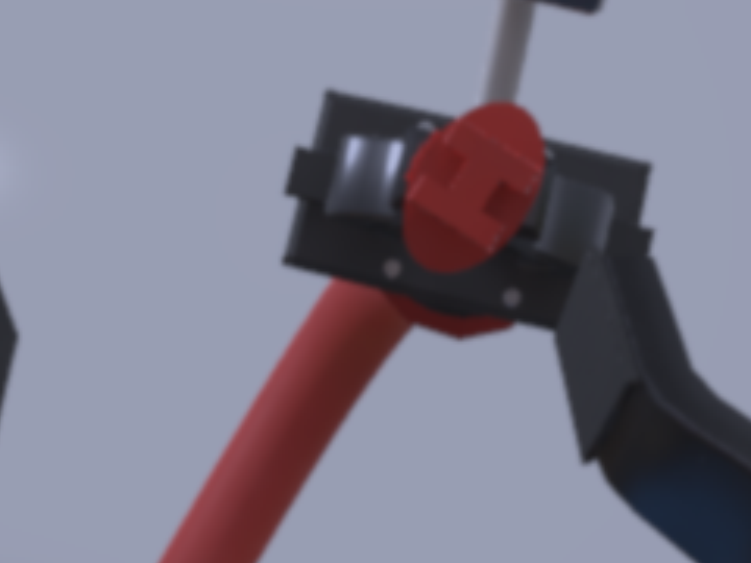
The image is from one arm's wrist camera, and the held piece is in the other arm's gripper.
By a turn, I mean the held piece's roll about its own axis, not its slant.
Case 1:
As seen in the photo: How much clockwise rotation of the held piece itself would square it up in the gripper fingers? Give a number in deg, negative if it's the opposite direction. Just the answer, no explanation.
-19.5
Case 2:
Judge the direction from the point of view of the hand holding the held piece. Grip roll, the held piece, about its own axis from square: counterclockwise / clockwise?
Counterclockwise
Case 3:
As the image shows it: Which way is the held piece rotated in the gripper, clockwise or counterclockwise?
Clockwise
